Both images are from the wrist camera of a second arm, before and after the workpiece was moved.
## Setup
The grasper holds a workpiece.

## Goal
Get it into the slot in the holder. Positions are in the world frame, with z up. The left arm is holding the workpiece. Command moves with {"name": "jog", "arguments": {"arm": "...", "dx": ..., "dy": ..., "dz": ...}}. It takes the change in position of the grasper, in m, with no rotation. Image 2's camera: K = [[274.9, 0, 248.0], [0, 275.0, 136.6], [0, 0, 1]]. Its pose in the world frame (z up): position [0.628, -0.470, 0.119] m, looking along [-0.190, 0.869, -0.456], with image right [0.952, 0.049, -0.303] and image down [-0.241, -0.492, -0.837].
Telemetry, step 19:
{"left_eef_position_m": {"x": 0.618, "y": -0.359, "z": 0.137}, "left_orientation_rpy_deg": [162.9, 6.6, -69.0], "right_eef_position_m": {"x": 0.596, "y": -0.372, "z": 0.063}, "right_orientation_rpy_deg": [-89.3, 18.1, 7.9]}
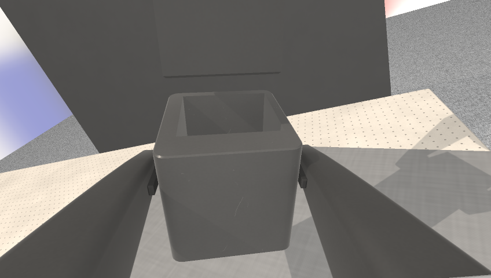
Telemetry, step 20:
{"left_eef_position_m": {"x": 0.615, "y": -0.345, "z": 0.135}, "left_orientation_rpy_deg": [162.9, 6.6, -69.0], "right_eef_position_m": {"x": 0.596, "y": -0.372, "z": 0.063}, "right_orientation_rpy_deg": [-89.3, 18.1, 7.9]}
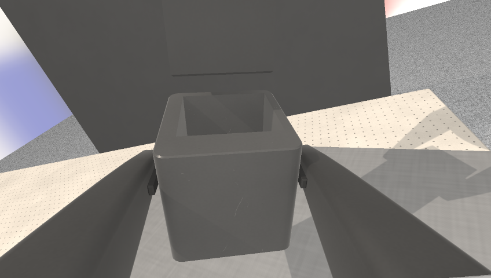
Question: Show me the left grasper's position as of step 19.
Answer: {"x": 0.618, "y": -0.359, "z": 0.137}

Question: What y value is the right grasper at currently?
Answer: -0.372 m
